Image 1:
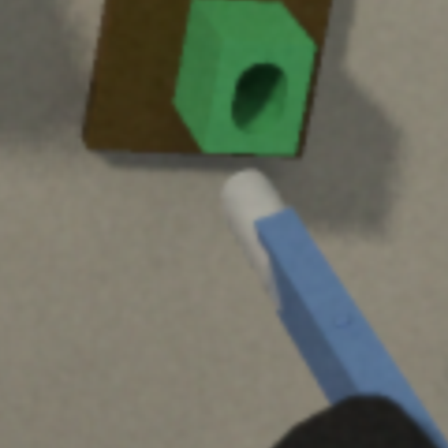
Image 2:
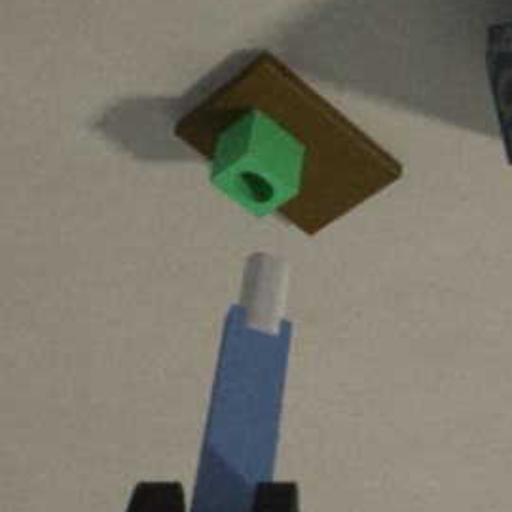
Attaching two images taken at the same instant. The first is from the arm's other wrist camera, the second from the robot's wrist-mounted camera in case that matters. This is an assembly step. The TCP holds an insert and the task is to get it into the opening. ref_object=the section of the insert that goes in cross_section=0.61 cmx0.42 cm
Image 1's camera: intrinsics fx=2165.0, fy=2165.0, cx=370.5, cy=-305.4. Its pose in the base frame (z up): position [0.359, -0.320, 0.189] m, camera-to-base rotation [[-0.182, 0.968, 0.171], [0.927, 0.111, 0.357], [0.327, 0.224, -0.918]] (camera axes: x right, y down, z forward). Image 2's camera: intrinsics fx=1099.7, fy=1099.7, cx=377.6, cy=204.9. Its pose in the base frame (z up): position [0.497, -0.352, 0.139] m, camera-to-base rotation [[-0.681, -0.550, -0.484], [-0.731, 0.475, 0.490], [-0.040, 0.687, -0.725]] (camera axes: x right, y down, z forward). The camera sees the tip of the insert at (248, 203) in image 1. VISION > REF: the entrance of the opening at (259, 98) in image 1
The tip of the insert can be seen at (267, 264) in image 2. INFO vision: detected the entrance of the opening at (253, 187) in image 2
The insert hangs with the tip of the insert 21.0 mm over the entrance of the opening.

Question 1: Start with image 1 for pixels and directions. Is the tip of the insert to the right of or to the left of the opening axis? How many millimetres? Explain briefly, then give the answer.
Tip at (248, 203), opening at (259, 98)
Gap along the axis ≈ 21.0 mm
Pushed straight in, it lands at (183, 99)
Its miss has a component of 76.9 px to the left
Scale that way ≈ 10.87 px/mm
Offset = 76.9 / 10.87 = 7.1 mm
So: left, 7.1 mm

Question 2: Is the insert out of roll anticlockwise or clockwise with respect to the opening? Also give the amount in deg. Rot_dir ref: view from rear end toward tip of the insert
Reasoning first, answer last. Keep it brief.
Across its tip, its midline runs from (223, 212) to (272, 194)
Matched to the opening, that would run from (223, 202) to (272, 203)
So it's rolled about 23° anticlockwise
So: anticlockwise, 23°

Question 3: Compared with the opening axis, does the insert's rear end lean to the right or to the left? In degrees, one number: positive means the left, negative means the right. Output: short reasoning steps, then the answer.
Tip at (248, 203)
20 mm back along its center line: (324, 325)
If it were straight, that would be at (324, 325)
The difference has a component of 0.0 px to the right
At about 13.46 px/mm, that's 0.0 / 13.46 = 0.0 mm
Its rear end leans asin(0.0 / 20) = 0° that way
So: 0
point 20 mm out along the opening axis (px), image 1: (327, 195)
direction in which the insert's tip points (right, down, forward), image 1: [-0.33, -0.22, 0.92]
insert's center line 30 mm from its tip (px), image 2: (238, 450)
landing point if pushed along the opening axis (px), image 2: (283, 163)
